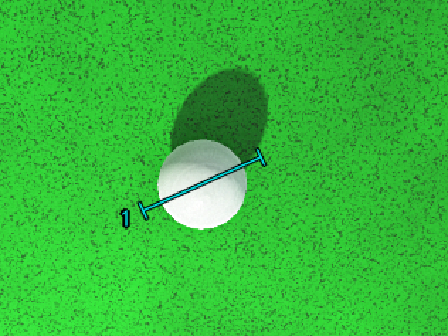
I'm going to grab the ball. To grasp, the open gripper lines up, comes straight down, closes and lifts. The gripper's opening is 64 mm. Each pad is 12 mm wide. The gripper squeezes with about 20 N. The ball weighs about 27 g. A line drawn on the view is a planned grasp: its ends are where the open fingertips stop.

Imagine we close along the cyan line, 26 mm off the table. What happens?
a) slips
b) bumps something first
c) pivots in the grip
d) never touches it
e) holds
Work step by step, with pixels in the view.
Open fingertips: [143, 210] and [260, 157]
Way in: clear.
The fingers overlap it by 18 mm from their tips.
Width at the pads: 42 mm
Once gripped, the pads press on it about 10° from head-on.
Weight: about 27 g
Center of mass: [202, 184], 2 mm horizontally from the middle of where it's gripped
The pads can hold that.
Answer: e
